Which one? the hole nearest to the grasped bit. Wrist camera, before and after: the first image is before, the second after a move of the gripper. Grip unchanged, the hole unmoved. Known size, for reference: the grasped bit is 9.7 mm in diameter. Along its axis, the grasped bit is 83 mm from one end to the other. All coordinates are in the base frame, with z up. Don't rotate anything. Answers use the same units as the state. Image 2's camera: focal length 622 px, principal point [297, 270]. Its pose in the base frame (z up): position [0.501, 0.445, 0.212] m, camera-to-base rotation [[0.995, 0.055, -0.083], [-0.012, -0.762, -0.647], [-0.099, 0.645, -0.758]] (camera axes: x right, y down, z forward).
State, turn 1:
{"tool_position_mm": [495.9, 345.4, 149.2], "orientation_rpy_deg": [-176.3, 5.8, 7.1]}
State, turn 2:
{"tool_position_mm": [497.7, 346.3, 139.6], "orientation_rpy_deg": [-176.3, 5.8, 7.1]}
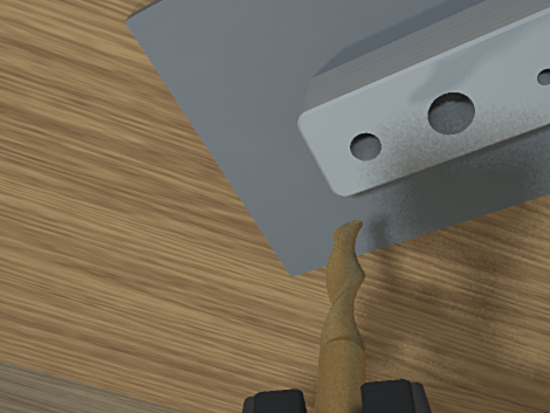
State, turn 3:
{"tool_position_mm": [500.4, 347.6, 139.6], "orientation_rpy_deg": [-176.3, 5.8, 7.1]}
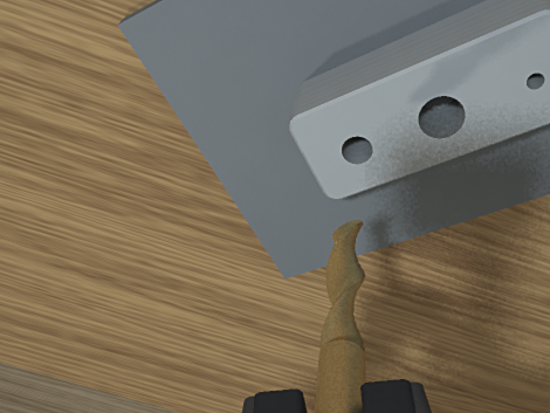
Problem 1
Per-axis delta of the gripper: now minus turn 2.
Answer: [2.7, 1.3, 0.0]
